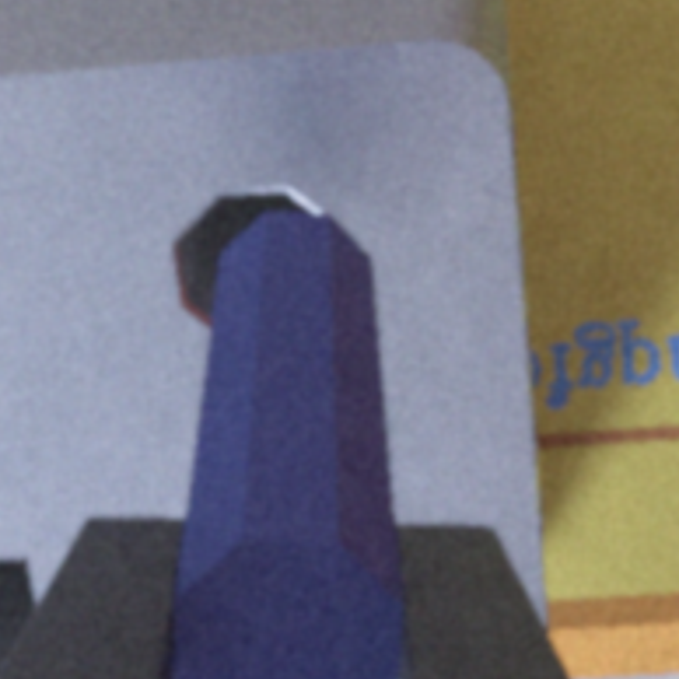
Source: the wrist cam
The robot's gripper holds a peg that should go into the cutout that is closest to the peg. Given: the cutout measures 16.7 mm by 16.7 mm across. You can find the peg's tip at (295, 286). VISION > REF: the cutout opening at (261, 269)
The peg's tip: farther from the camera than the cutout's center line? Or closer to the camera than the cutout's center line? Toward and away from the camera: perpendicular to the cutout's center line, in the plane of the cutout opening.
Closer

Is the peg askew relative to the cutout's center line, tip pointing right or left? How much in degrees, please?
Left, 2°

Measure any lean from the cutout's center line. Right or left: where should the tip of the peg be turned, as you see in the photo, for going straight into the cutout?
right

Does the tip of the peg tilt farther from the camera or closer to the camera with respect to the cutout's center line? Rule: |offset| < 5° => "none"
Farther
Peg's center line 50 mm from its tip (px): (291, 469)
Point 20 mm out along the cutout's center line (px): (246, 358)
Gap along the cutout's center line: 18.5 mm
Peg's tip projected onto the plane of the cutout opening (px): (306, 206)
